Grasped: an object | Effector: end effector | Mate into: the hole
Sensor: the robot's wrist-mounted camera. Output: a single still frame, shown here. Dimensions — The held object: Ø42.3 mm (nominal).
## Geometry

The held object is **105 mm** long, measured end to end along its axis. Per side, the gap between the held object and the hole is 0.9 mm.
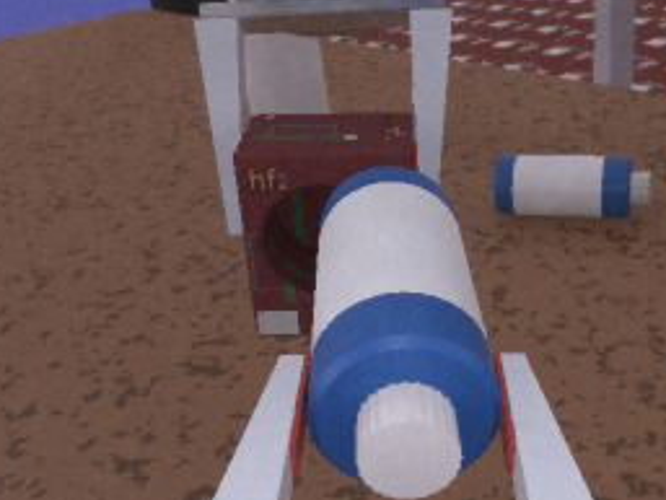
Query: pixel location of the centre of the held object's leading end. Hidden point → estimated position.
(388, 226)

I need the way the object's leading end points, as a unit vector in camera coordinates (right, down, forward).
[-0.07, -0.50, 0.87]

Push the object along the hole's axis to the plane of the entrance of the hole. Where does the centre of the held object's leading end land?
(389, 188)

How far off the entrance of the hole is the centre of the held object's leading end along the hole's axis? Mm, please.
28.7 mm

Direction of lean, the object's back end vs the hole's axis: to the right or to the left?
Right

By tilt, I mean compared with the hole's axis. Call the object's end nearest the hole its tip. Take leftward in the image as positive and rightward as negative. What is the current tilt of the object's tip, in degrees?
3°

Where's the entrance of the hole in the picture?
(323, 245)

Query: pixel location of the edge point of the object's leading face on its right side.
(448, 231)

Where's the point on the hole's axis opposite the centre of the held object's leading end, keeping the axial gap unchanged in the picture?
(316, 287)

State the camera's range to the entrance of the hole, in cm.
28.9 cm

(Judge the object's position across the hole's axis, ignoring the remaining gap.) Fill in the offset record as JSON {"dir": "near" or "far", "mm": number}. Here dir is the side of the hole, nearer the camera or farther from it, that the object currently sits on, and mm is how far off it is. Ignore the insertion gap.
{"dir": "near", "mm": 25.2}

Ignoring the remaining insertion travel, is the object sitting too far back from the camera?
No.

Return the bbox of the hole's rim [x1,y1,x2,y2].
[261, 190, 385, 297]
